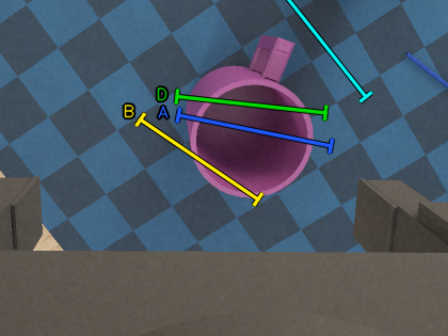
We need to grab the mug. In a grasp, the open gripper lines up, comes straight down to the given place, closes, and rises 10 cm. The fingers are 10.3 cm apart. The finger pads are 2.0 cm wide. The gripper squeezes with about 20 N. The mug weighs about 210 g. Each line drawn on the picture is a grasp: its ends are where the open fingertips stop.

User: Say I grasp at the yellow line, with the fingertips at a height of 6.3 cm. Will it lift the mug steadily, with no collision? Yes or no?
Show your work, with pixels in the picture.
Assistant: Open fingertips: [140, 119] and [258, 199]
Way in: clear.
The fingers overlap it by 2.3 cm from their tips.
They only catch its edge, so the first finger pushes it aside.
Answer: No
